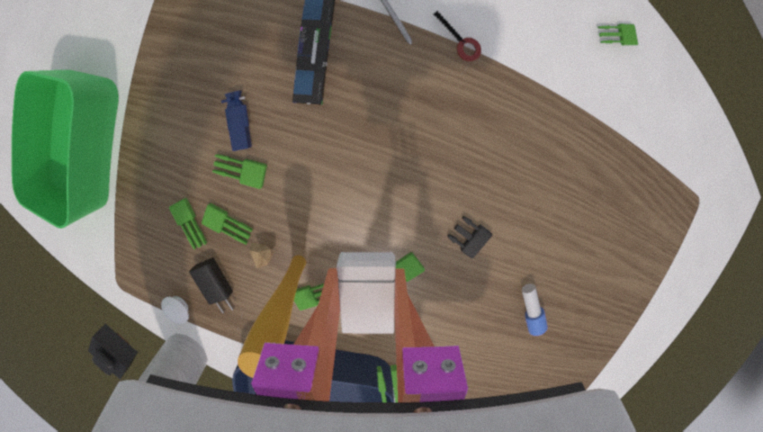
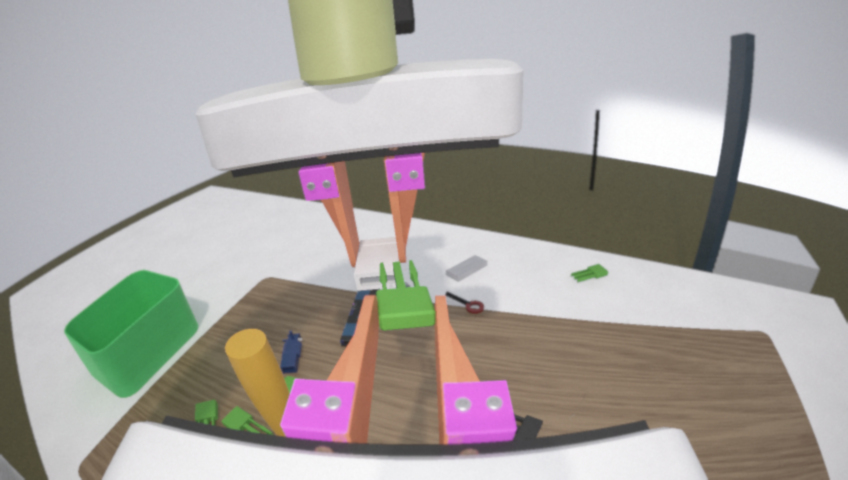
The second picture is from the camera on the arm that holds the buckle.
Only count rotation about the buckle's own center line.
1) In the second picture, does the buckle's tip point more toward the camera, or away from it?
Away
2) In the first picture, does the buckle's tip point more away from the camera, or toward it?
Toward
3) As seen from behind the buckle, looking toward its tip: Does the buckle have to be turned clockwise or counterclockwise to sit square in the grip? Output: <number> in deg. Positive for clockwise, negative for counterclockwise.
0
